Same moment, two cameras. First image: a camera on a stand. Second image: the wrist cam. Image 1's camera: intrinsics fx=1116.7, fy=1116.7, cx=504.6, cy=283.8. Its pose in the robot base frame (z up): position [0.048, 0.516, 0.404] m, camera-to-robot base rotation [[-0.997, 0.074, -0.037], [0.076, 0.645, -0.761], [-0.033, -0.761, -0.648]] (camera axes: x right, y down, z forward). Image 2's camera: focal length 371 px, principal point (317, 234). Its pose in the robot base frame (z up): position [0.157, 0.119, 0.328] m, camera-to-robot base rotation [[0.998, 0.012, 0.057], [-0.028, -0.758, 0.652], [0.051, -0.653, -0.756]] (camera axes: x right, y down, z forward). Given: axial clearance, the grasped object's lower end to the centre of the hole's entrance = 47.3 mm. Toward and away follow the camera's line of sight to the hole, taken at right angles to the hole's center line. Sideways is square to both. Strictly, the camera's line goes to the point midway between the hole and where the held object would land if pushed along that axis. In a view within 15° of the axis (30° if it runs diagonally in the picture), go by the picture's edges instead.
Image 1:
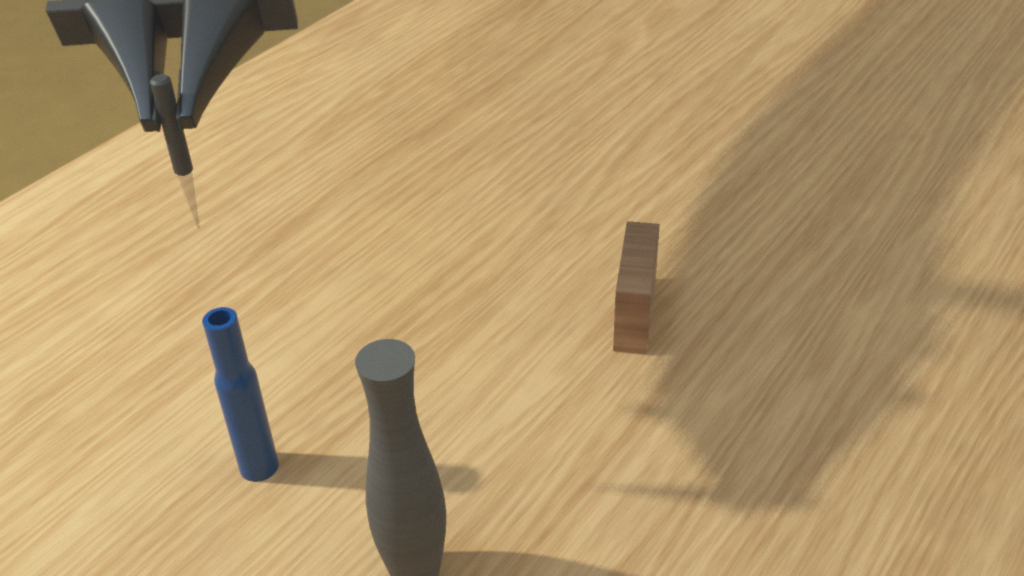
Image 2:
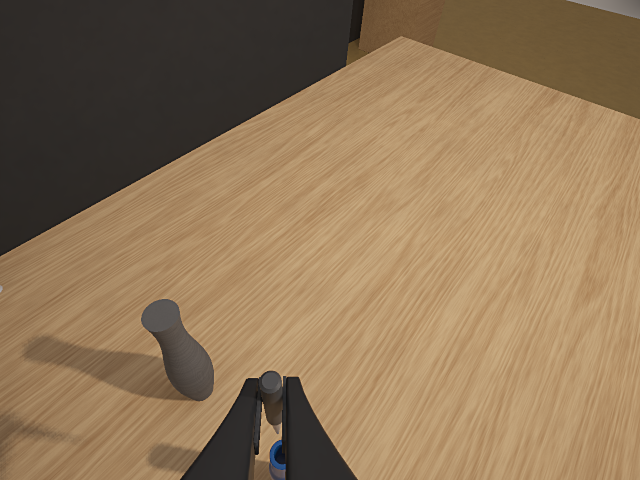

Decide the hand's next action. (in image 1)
It's lined up and straight, so push it straight in.
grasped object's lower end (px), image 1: (198, 227)
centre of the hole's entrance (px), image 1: (219, 317)
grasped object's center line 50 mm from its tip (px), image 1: (170, 117)
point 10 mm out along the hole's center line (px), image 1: (214, 299)
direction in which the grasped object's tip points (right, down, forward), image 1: [0.03, 0.76, 0.65]
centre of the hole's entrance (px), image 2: (282, 454)
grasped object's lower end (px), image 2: (277, 432)
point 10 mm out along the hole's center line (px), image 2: (282, 450)
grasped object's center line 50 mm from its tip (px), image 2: (272, 397)
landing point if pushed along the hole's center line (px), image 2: (280, 454)
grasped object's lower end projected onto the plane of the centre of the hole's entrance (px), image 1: (222, 317)
